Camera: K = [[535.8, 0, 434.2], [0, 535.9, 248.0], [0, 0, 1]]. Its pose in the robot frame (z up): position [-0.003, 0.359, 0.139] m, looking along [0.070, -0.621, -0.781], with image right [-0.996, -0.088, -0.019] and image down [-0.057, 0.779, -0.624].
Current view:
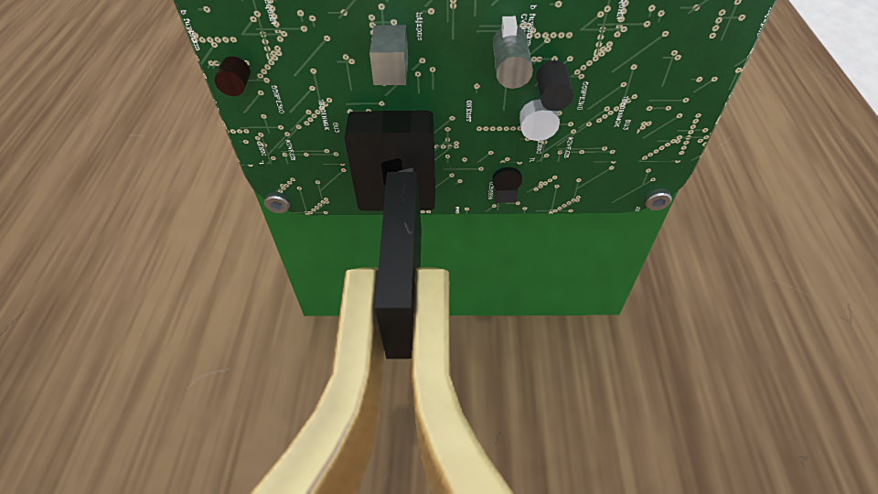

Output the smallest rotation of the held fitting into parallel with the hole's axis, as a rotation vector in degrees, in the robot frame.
[0, 0, 0]

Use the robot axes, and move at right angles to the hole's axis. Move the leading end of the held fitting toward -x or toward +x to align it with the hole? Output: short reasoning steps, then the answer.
Move to the right ≈ -2.6 mm, along [-0.99, -0.08, -0.12]
Move away from the viewer ≈ 1.5 mm, along [0.12, 0.01, -0.99]
x: -2.6 × -0.99 + 1.5 × 0.12 = 2.8 mm
Answer: +x

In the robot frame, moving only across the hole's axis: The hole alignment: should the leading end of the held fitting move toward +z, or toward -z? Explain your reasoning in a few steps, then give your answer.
Move to the right ≈ -2.6 mm, along [-0.99, -0.08, -0.12]
Move away from the viewer ≈ 1.5 mm, along [0.12, 0.01, -0.99]
z: -2.6 × -0.12 + 1.5 × -0.99 = -1.2 mm
Answer: -z

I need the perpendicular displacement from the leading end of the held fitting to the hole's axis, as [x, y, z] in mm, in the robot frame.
[2.8, 0.2, -1.2]

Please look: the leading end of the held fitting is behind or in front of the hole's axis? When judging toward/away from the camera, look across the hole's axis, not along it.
in front

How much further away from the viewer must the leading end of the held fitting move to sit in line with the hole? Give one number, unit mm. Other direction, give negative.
1.5
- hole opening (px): x=392, y=174
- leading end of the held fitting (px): x=406, y=182
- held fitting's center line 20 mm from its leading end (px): x=401, y=270
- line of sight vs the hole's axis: 44°
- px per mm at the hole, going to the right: 5.3
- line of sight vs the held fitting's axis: 44°
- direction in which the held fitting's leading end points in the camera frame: [0.01, -0.78, 0.62]
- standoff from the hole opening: 3.3 mm
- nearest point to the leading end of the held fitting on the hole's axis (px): x=391, y=187
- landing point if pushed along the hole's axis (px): x=407, y=170
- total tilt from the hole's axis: 0°
